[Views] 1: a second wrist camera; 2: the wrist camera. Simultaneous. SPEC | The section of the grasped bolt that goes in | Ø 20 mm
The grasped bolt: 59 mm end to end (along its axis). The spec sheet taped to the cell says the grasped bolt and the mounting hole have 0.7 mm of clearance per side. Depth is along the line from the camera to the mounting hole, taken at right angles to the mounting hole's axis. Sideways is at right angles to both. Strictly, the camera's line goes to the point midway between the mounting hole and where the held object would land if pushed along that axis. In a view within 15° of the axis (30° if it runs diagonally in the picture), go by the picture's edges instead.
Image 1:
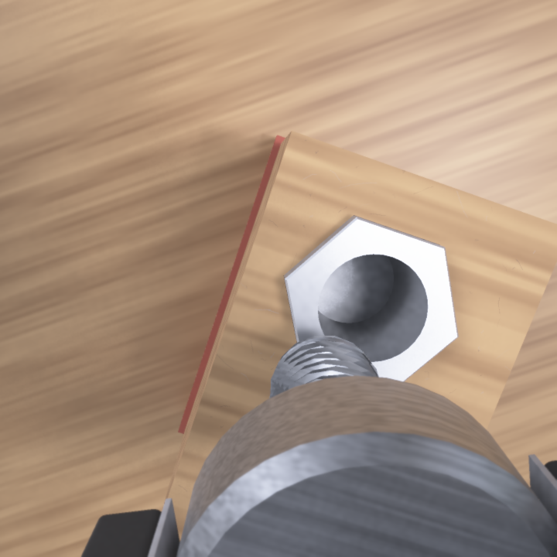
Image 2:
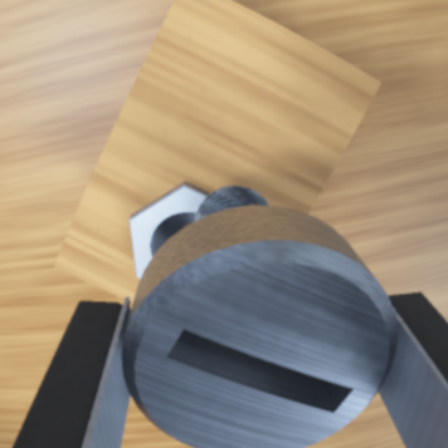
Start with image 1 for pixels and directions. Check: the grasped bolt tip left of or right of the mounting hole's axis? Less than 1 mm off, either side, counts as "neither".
Left

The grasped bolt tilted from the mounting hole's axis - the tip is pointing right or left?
Right

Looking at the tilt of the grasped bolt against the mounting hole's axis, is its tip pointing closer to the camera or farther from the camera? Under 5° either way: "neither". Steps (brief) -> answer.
If it were straight, the grasped bolt would be seen about 21° from end-on
It's seen about 23° from end-on
Its tail end leans 23 - 21 = 2° farther from the camera, so its tip points closer to the camera
Final answer: neither

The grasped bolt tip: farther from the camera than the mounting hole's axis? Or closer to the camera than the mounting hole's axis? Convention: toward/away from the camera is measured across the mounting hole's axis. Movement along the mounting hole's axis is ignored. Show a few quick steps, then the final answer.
Image 1: tip at (324, 385), mounting hole at (373, 308)
Image 2: tip at (233, 221), mounting hole at (188, 248)
Let g be the gap along the axis, d the offset away from image 1's camera, and s the offset to the right in image 1
s ≈ -14.6 mm
In image 1 it looks 5.4 mm out along the axis: 0.29 g + 0.94 d + 0.2 s = 5.4
In image 2 it looks -7.7 mm out along the axis: 0.44 g - 0.81 d + 0.39 s = -7.7
Solving: g = 7.5 mm, d = 6.5 mm
Final answer: Farther
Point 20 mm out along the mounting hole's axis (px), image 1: (395, 336)
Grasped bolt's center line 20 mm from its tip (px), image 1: (334, 435)
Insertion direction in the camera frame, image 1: [-0.02, -0.17, 0.99]
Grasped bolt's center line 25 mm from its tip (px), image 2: (243, 265)
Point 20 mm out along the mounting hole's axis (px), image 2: (184, 284)
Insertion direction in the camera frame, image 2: [0.03, -0.24, 0.97]
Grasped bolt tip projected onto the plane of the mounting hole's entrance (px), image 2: (232, 210)
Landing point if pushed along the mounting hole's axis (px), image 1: (320, 371)

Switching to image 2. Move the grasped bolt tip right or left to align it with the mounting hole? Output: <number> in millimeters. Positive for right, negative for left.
-11.6
